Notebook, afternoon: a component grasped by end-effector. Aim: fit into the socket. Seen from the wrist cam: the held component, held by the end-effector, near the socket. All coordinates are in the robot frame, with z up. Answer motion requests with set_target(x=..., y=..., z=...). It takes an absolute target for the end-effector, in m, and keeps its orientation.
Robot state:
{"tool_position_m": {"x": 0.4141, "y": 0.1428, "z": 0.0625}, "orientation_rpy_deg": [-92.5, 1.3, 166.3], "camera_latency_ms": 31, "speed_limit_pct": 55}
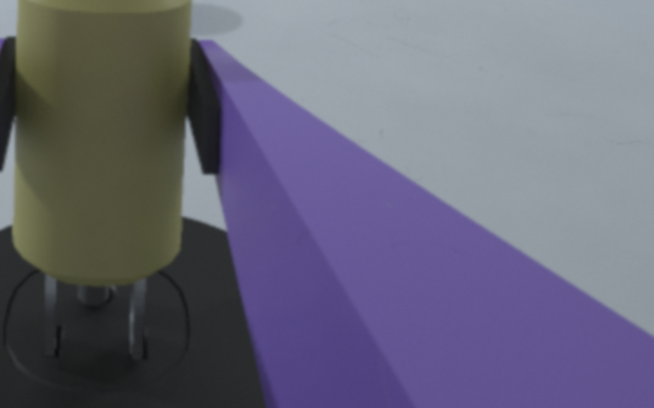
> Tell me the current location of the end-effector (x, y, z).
{"x": 0.4141, "y": 0.1428, "z": 0.0625}

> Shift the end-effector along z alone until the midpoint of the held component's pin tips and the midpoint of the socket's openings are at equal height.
set_target(x=0.4141, y=0.1428, z=0.0620)
